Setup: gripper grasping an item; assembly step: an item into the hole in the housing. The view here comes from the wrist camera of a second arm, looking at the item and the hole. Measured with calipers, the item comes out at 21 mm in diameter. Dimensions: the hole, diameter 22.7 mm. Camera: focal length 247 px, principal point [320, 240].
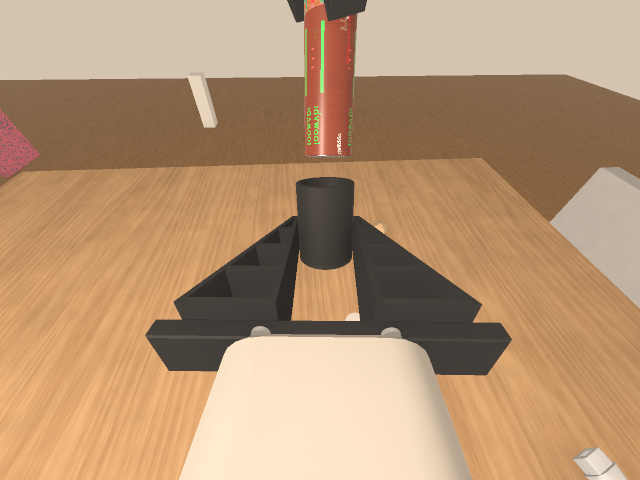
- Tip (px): [327, 156]
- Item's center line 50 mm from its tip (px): [330, 24]
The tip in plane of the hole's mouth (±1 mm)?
No
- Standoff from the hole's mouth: 10 mm
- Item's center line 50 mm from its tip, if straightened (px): [326, 17]
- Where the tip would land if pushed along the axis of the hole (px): [328, 179]
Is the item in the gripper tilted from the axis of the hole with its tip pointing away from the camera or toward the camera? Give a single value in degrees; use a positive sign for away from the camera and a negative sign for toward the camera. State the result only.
-6
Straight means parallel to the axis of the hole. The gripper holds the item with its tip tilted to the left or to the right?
The tip is tilted to the left.
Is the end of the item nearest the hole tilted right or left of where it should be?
left
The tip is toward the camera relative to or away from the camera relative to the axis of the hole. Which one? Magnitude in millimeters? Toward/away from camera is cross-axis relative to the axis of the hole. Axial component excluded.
Unclear from this view: somewhere between 1 mm away and 12 mm away. I'd look again from closer, or from another side.
